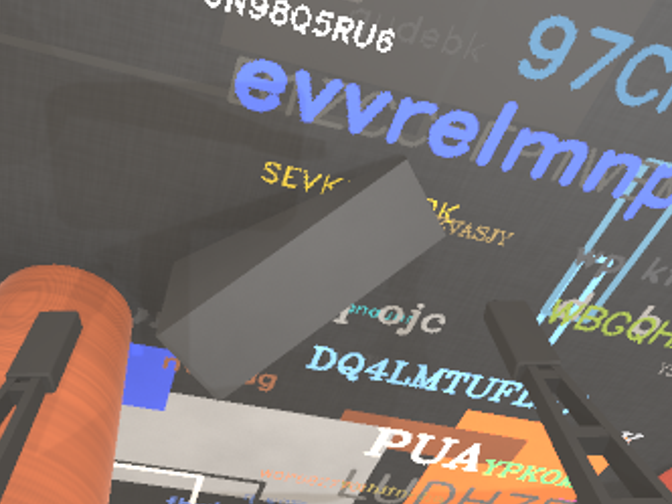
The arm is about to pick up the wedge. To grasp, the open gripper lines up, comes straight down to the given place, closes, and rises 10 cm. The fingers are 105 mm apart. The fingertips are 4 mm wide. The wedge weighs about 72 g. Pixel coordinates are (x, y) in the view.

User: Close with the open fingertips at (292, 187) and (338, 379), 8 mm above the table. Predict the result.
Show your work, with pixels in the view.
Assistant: Way in: clear.
The fingers overlap it by 14 mm from their tips.
Width at the pads: 39 mm
Once gripped, the pads press on it about 5° from head-on.
Weight: about 72 g
Center of mass: (276, 282), 14 mm horizontally from the middle of where it's gripped
The pads can hold that.
Answer: It's held firmly, and lifts cleanly.
